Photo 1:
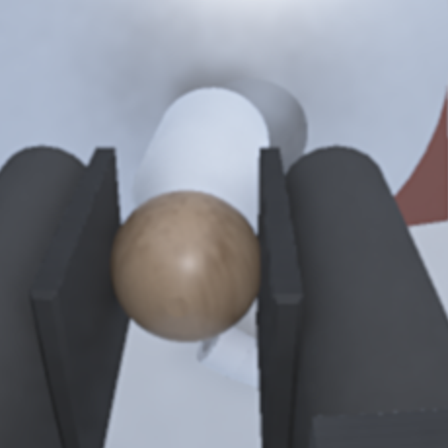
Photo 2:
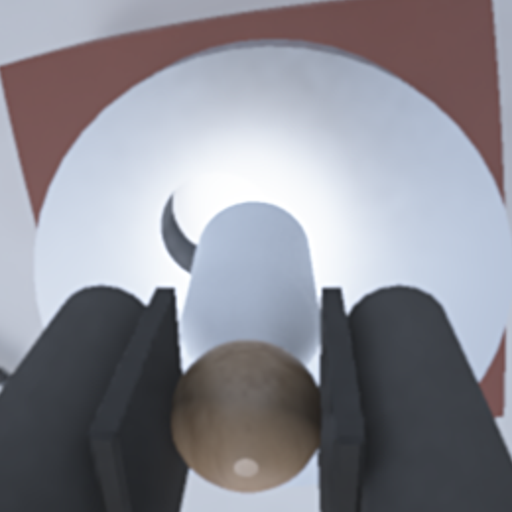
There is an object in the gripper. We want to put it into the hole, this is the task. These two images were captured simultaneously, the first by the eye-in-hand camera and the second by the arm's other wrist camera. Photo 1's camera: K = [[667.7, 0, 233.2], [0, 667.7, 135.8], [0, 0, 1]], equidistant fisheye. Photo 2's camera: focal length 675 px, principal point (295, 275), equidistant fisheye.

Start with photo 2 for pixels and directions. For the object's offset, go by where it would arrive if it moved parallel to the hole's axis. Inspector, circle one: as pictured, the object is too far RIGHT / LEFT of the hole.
Right

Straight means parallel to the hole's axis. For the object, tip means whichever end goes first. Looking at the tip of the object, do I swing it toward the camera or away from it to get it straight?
Away

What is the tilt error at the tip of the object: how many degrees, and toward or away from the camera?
2.2° toward the camera

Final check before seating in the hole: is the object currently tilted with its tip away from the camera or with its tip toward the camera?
It is tilted with its tip 2.2° toward the camera.

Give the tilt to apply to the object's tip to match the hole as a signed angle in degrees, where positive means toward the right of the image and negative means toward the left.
+1.9°

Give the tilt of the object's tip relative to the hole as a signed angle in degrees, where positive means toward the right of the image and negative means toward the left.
-1.9°
